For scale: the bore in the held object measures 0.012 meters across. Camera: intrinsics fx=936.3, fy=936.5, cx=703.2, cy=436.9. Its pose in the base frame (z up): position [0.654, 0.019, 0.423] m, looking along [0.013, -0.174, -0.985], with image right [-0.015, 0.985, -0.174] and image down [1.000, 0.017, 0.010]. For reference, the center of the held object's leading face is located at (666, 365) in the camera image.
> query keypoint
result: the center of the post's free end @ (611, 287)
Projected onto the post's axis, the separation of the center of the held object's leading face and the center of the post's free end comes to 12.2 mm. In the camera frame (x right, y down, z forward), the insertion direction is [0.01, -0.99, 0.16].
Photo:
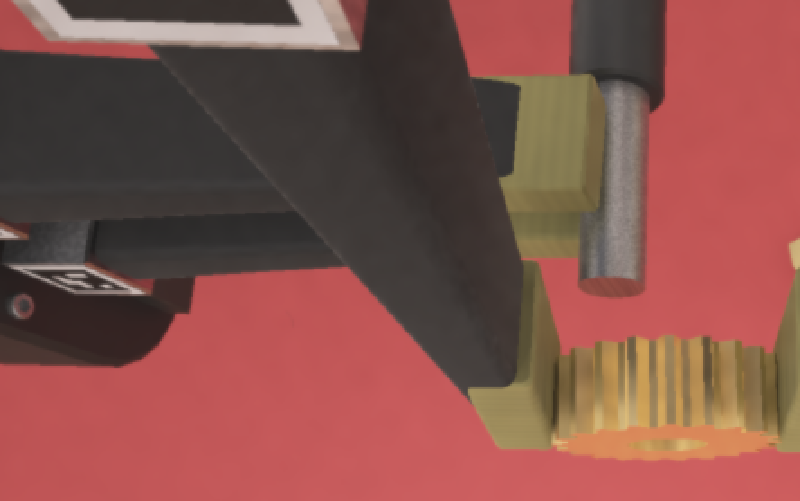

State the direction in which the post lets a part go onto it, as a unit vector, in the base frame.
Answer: [-0.98, -0.04, -0.17]
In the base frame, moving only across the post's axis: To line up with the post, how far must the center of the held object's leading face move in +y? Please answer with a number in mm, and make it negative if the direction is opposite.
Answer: -8.4
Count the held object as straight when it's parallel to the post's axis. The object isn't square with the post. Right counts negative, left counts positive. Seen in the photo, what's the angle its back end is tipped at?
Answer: -2°
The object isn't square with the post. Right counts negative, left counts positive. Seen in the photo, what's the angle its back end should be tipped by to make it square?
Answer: 2°
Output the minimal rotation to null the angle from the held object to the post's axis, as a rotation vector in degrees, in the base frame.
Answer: [0, 0, -2]
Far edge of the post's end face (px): (612, 298)
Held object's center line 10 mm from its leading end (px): (667, 430)
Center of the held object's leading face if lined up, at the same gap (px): (609, 364)
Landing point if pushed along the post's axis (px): (667, 288)
